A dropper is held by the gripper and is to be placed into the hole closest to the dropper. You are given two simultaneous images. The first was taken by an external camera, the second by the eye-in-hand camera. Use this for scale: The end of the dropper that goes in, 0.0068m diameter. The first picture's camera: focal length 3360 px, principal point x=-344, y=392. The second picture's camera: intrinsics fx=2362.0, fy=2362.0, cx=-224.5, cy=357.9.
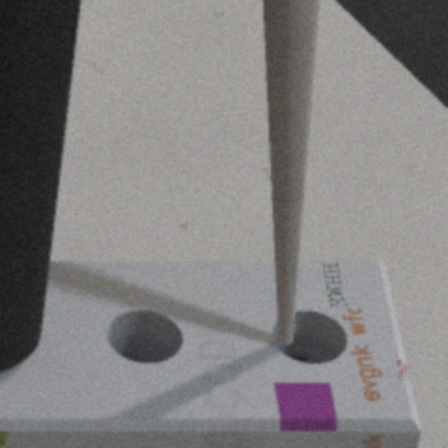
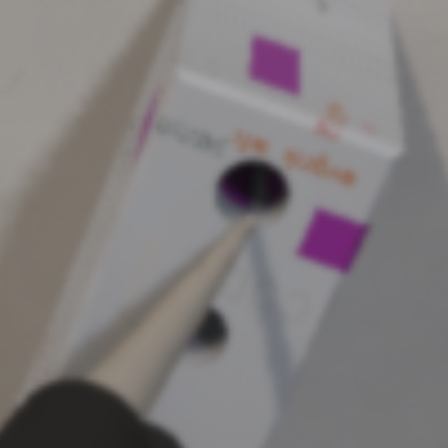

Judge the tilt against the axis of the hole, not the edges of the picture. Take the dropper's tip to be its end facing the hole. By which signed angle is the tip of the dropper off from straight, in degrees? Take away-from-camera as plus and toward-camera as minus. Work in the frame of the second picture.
-2°
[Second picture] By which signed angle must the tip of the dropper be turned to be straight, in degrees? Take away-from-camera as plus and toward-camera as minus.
+2°
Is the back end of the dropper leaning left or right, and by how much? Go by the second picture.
Left, 13°
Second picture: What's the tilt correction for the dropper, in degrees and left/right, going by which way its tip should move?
13° left
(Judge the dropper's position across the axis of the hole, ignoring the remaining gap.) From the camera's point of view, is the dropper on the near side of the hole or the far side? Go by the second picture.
The far side.
